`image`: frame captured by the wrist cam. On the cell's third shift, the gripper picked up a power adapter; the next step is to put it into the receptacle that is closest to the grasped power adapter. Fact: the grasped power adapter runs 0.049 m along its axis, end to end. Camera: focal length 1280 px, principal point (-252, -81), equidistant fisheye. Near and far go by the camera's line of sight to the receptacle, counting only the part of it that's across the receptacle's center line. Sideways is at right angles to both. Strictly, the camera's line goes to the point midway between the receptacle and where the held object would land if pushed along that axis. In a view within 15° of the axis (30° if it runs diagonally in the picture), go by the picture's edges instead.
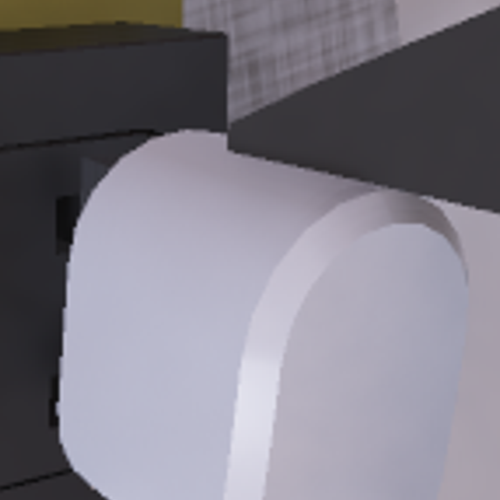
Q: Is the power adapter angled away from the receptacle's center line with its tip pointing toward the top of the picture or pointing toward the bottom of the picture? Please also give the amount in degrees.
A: 5° up
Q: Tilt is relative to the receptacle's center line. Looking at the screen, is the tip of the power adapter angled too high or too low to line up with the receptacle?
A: Too high
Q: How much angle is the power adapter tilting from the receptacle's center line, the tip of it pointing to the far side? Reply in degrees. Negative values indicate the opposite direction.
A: 5
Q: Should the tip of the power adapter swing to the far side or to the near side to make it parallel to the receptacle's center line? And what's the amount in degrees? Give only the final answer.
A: 5° to the near side
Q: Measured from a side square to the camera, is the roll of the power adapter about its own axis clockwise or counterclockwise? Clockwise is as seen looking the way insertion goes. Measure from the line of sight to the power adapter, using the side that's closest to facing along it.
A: counterclockwise
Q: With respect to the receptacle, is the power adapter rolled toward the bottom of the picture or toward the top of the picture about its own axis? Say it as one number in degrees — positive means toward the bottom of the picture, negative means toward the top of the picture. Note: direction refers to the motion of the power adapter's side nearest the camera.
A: -1
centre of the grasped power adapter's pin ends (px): (89, 274)
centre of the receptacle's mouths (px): (69, 313)
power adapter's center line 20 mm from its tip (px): (182, 327)
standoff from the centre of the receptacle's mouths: 2.9 mm
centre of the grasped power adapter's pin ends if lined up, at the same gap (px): (83, 319)
